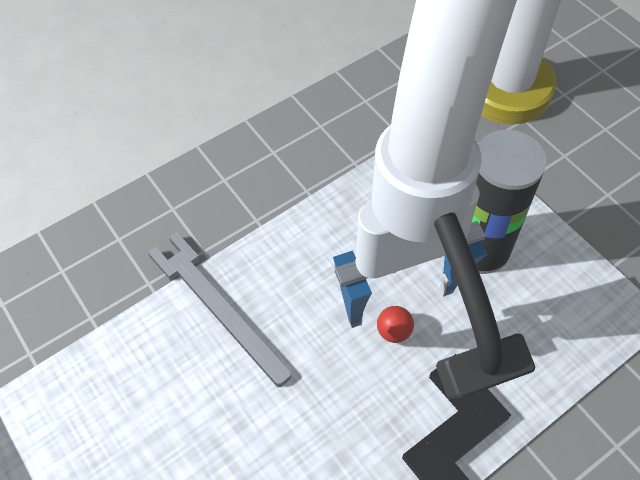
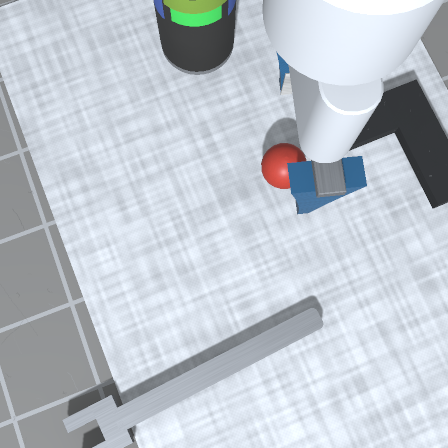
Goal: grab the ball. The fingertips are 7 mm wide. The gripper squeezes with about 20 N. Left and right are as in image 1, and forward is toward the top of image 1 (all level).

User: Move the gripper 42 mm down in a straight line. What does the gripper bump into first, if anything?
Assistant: Nothing
